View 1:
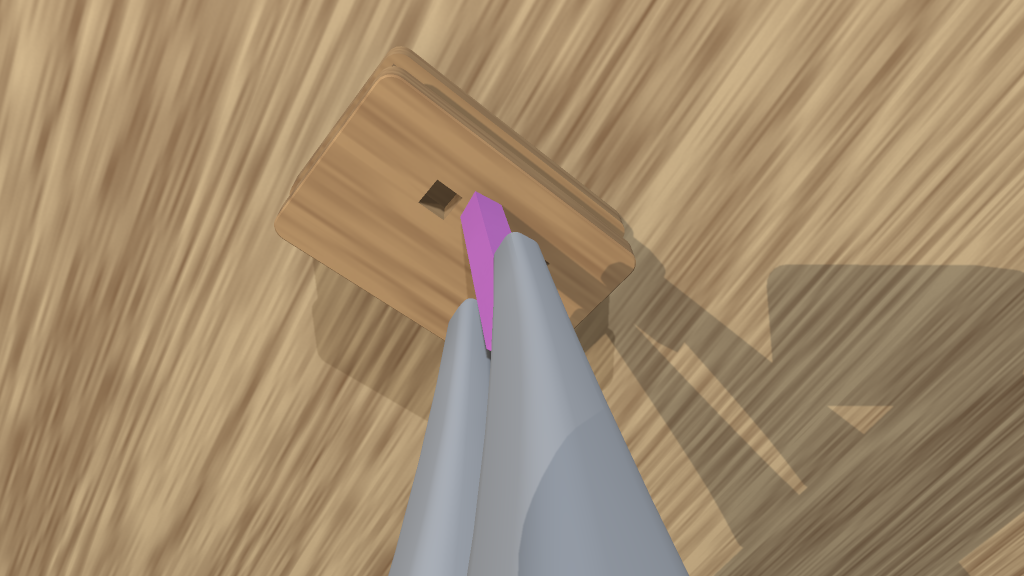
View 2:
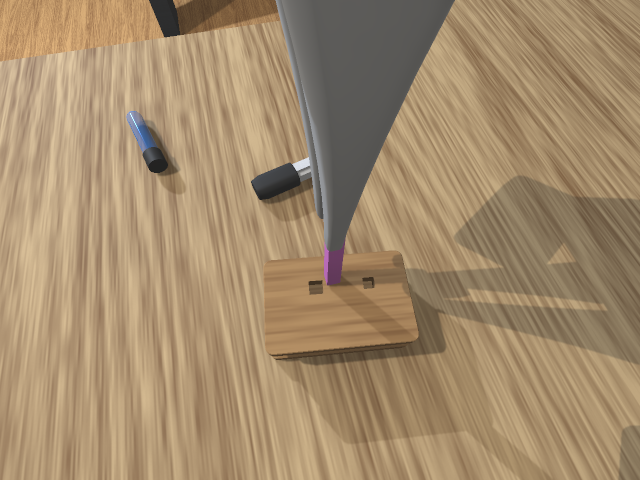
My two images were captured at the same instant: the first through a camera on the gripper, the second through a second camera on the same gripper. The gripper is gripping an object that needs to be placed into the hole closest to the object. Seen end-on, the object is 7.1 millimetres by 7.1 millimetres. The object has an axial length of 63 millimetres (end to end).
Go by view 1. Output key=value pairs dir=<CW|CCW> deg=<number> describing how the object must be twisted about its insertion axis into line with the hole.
dir=CW deg=8
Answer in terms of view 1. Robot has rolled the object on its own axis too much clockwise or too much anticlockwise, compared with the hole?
anticlockwise
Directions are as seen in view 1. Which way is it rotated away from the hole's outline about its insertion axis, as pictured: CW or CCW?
CCW
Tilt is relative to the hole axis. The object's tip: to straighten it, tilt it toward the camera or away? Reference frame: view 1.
Toward, by 7°.
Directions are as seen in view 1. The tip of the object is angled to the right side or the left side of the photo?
It is angled to the left side.
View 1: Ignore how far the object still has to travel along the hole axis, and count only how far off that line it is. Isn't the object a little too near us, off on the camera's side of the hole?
No
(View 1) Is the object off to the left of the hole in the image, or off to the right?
It's off to the right.
